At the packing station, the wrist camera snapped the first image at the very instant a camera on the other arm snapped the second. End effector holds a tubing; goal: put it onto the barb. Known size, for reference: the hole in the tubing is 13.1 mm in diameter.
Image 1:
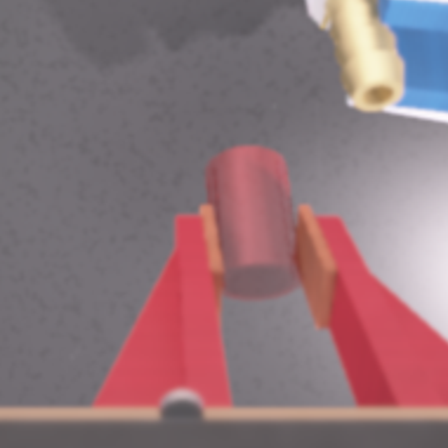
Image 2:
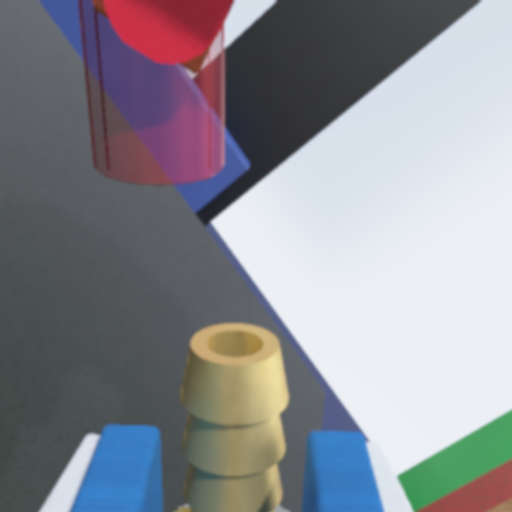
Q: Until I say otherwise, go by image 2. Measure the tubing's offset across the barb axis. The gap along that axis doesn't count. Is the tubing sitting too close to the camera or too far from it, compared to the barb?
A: Too far
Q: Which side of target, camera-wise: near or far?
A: Far.
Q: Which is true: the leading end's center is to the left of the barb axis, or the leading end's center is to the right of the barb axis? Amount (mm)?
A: 8.6 mm left
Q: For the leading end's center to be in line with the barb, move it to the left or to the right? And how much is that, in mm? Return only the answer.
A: 8.6 mm right
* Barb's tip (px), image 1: [377, 95]
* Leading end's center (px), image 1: [245, 168]
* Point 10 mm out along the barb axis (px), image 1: [388, 134]
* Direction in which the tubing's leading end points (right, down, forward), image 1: [0.00, -0.81, 0.59]
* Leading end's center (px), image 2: [159, 165]
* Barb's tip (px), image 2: [235, 343]
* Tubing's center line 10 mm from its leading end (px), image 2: [155, 75]
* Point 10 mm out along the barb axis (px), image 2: [236, 254]
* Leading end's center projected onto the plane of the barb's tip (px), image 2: [162, 249]
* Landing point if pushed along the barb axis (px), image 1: [240, 127]
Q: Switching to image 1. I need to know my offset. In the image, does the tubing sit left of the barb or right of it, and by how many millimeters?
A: Left of it, 28.6 mm
